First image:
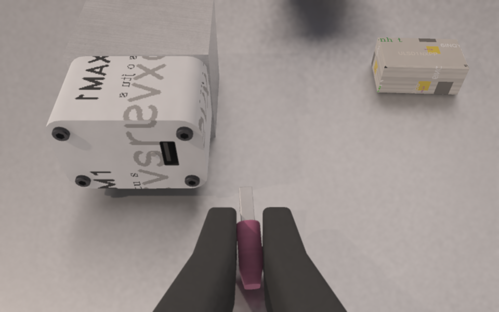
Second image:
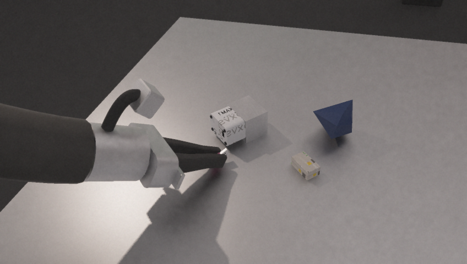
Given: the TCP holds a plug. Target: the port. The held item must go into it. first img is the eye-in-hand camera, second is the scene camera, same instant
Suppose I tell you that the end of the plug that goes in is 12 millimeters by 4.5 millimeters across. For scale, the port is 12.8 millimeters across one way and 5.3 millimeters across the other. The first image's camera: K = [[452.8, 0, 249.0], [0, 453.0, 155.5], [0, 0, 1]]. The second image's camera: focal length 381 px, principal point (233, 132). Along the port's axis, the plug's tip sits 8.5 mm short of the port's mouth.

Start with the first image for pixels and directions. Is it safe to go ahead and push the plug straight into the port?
Not yet. Swing the plug's back end 6° left and 14° toward the camera, pivoting on its tip. Shift the plug 26.8 mm left and 7.7 mm toward the camera. Then push it straight in.
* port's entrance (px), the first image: (169, 153)
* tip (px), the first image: (245, 192)
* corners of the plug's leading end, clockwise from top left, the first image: (238, 186), (252, 185), (251, 198), (239, 199)
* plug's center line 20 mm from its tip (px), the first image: (249, 250)
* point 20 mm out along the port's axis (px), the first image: (162, 202)
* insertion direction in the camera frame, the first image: [0.00, -0.77, 0.64]
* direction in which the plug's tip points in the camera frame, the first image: [-0.07, -0.90, 0.42]
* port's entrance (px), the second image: (223, 133)
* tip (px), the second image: (227, 151)
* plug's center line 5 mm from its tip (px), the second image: (225, 153)
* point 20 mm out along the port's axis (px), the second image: (211, 138)
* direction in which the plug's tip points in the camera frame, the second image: [0.76, -0.60, 0.24]
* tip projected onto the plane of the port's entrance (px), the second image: (232, 148)
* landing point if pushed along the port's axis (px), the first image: (245, 173)
